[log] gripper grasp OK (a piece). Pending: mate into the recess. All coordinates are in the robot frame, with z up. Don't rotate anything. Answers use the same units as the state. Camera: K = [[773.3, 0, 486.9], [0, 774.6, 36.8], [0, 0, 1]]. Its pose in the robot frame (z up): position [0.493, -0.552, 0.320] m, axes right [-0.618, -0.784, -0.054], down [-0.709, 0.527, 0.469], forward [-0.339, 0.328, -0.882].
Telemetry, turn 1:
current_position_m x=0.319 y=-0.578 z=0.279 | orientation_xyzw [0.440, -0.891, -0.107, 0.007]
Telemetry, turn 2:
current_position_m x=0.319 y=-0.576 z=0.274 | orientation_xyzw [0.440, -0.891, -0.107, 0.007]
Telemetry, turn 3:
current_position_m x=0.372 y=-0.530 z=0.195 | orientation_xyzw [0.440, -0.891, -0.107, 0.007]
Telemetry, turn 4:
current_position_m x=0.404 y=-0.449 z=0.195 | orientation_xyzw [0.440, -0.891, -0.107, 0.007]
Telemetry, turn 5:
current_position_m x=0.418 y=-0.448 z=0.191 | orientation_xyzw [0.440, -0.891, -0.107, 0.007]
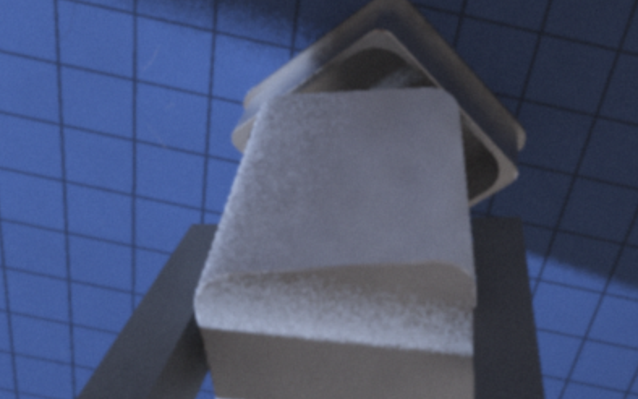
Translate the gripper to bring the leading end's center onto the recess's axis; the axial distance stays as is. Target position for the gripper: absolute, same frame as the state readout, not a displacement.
x=0.417 y=-0.448 z=0.191
